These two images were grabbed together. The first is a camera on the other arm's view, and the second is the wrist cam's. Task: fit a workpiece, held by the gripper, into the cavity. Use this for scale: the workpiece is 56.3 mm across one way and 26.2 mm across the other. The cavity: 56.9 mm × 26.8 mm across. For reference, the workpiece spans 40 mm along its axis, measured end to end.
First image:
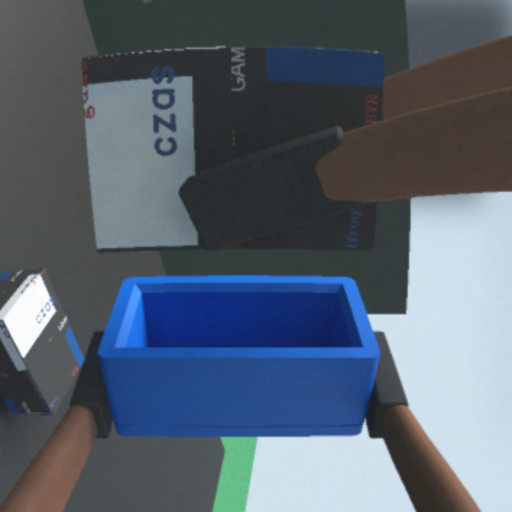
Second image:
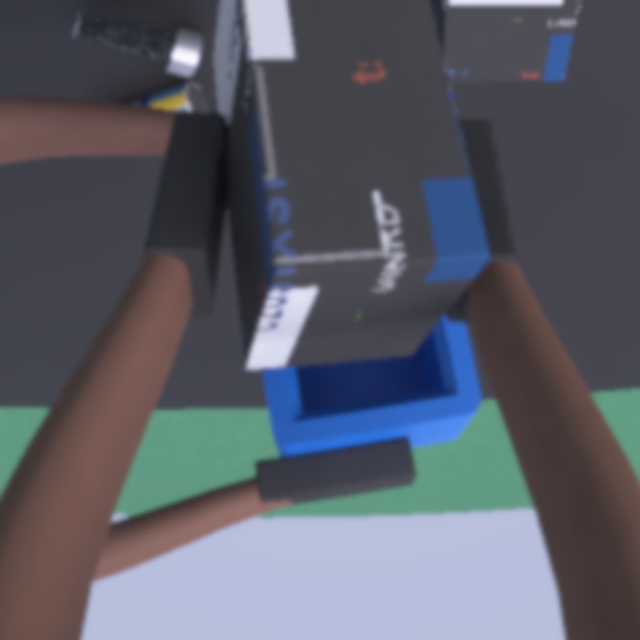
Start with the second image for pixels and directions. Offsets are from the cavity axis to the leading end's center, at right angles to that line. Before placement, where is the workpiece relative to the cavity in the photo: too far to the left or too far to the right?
It's too far to the left.

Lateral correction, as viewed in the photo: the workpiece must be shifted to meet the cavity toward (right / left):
Right

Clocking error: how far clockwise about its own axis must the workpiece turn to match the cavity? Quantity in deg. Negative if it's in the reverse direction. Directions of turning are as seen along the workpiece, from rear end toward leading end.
-1.1

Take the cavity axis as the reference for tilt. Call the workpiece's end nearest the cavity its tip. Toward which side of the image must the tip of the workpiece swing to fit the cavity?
Right

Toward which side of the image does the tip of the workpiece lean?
Left

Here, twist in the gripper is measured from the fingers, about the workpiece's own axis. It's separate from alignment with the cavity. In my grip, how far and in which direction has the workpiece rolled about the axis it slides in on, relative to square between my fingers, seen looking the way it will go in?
9.3° counterclockwise

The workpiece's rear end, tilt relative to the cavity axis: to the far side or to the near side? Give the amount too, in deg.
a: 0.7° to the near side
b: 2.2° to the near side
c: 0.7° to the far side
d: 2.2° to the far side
d

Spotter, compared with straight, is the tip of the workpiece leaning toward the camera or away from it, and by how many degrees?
Toward the camera, 2.2°

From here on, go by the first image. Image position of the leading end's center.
(235, 233)

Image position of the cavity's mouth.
(239, 311)

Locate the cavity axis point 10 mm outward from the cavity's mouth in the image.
(239, 279)

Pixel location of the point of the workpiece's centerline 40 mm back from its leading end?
(233, 53)

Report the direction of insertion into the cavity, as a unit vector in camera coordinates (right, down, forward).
[0.00, 0.77, 0.64]

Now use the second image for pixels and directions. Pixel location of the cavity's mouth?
(348, 255)

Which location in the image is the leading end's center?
(305, 200)

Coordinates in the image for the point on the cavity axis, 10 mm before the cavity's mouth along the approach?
(349, 235)

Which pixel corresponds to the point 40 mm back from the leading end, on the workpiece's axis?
(349, 64)

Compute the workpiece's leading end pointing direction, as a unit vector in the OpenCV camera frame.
[-0.18, 0.48, 0.86]

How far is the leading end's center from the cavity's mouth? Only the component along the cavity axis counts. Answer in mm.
26 mm

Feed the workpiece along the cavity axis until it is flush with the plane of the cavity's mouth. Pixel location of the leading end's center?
(308, 257)

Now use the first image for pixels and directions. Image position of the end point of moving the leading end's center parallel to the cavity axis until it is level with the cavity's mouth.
(236, 328)

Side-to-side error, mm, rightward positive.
-1 mm
